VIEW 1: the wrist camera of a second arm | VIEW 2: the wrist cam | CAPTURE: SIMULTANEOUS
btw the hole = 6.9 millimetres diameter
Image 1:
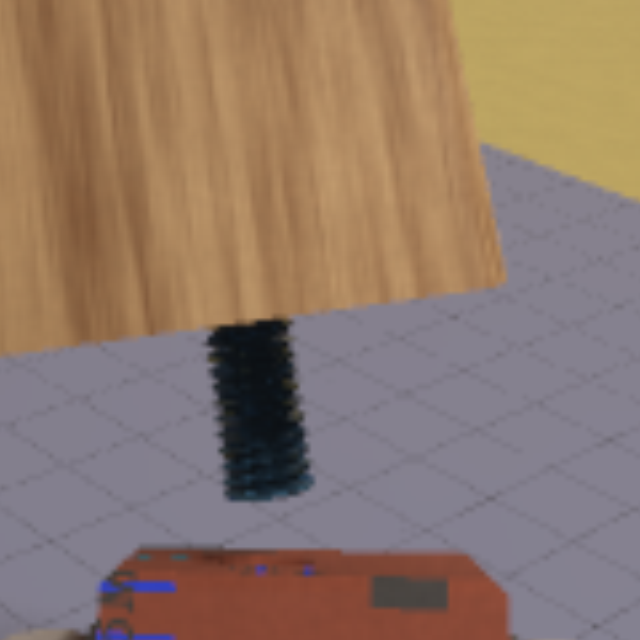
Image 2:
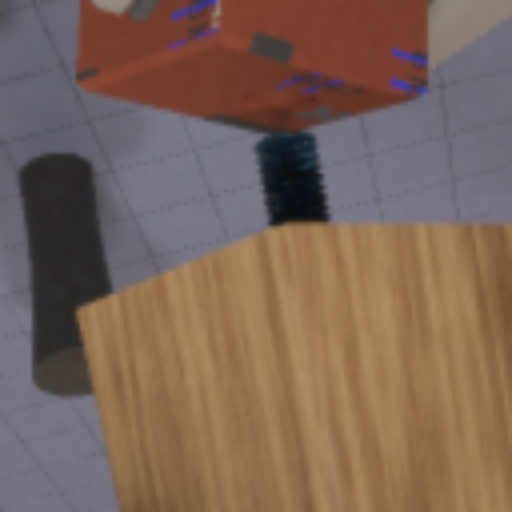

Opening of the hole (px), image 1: [250, 560]
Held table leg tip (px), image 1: [269, 492]
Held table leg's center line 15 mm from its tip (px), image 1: [237, 250]
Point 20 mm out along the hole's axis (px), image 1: [255, 238]
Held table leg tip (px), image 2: [285, 139]
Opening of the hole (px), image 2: [279, 103]
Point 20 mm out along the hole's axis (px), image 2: [271, 315]
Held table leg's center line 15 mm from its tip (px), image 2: [313, 300]
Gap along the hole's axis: 4.2 mm
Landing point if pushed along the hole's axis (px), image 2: [286, 95]
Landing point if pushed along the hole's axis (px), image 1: [268, 563]
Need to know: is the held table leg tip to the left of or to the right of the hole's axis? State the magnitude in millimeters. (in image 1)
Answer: 1.1 mm right
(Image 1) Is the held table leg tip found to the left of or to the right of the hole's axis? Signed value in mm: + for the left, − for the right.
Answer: -1.1
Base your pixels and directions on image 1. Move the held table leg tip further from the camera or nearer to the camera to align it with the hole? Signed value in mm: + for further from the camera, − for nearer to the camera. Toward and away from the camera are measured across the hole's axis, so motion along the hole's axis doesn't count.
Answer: 2.6
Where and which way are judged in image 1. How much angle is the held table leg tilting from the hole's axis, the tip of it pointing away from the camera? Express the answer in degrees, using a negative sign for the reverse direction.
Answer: 8
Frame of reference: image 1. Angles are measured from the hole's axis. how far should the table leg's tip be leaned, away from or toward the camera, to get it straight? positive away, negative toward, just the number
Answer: -8°
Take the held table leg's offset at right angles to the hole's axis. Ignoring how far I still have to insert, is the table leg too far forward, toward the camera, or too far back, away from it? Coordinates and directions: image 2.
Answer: It's too far forward.
